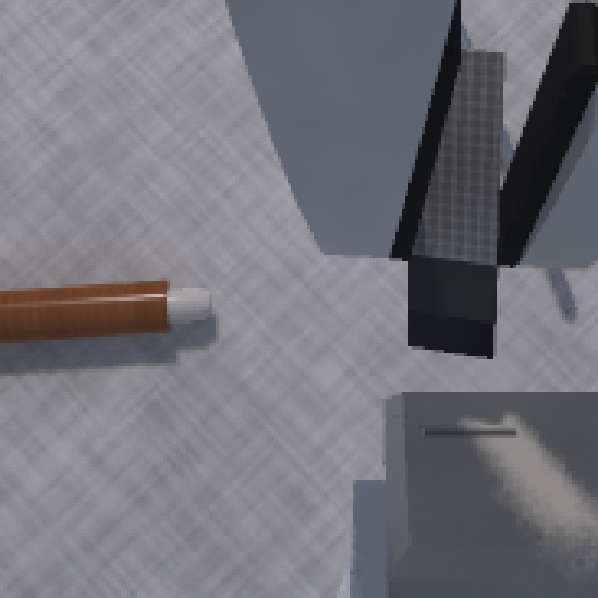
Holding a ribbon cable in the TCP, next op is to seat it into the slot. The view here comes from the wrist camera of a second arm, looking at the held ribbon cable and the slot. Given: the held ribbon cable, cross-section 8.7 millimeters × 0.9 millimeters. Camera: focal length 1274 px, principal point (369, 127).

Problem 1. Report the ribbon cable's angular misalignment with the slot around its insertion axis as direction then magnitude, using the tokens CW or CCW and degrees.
CW 18
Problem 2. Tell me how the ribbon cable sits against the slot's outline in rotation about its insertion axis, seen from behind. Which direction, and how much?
Clockwise, 18 degrees
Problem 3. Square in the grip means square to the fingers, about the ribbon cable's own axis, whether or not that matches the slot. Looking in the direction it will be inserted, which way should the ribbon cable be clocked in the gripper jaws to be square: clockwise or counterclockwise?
Counterclockwise
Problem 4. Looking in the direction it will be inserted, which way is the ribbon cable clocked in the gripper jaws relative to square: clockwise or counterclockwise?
Clockwise
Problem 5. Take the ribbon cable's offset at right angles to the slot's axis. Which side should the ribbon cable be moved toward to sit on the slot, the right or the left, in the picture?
right
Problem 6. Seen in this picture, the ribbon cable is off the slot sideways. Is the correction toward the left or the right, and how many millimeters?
Toward the right, 2.1 mm
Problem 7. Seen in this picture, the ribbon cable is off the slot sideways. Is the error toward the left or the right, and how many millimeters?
Toward the left, 2.1 mm
